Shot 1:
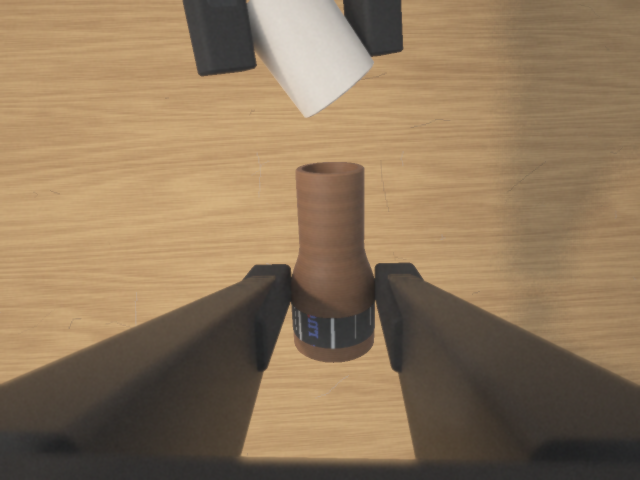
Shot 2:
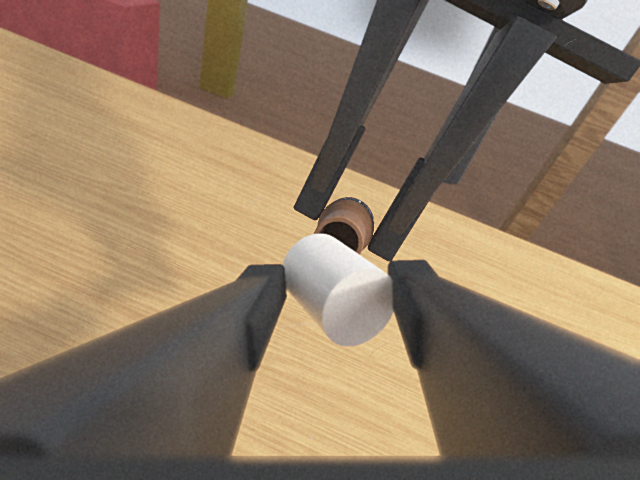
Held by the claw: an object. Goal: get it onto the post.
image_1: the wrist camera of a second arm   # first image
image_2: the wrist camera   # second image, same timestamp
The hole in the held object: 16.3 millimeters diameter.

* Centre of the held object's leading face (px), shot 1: (339, 90)
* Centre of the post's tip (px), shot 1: (329, 167)
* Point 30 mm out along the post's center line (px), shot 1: (325, 14)
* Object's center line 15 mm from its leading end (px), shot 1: (296, 30)
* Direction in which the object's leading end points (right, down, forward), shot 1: [0.61, 0.71, 0.35]
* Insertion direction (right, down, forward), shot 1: [0.04, 0.93, 0.36]
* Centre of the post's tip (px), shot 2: (337, 242)
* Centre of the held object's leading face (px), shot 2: (314, 267)
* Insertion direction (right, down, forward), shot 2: [0.14, -0.18, 0.97]
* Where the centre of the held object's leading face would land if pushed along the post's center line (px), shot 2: (321, 254)
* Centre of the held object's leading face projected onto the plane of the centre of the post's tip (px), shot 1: (340, 162)
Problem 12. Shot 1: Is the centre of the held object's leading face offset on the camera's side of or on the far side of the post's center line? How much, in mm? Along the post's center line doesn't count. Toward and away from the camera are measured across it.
5.7 mm to the far side
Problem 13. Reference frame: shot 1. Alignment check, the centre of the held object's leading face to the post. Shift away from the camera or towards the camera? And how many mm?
5.7 mm towards
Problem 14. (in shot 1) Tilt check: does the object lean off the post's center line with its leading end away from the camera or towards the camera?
Away
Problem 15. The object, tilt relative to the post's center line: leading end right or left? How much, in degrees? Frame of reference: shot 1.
35° right
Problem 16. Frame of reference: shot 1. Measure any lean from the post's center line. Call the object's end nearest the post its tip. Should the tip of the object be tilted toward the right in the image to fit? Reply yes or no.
no
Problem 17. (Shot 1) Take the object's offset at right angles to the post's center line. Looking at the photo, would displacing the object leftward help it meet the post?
Yes
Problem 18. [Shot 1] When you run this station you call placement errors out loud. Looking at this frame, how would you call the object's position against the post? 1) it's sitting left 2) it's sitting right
2
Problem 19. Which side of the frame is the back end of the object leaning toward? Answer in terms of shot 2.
Right
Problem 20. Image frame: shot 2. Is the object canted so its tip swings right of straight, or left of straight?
Left
